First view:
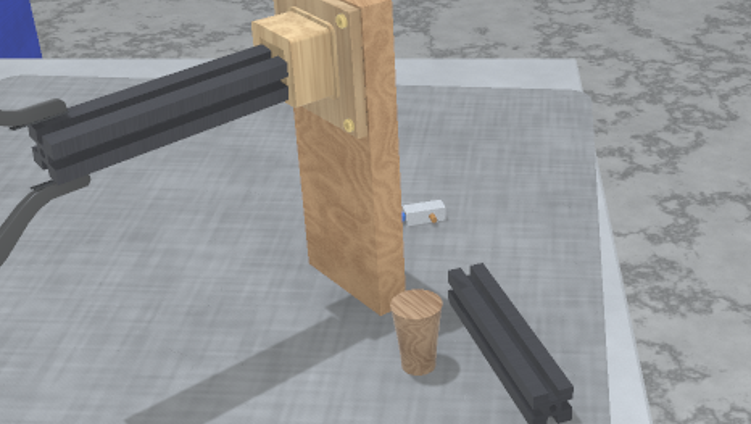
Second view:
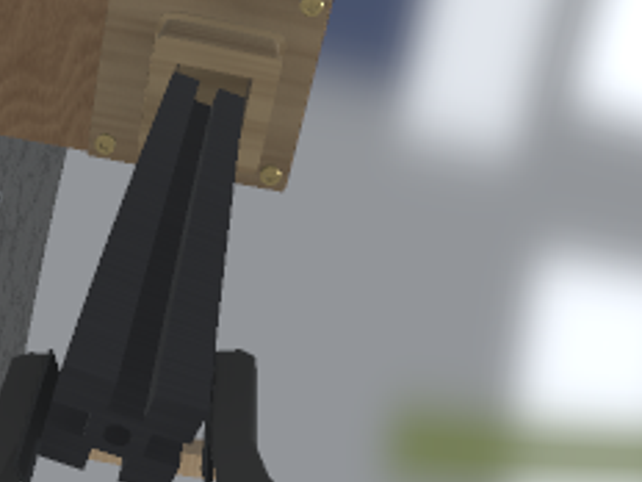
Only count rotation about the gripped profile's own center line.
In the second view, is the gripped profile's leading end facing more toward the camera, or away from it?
Away
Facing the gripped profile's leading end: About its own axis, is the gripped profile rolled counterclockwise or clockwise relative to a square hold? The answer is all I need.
Counterclockwise
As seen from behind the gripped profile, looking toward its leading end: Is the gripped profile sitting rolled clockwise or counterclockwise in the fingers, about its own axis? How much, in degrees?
25.3° clockwise
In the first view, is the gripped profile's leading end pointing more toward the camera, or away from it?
Away
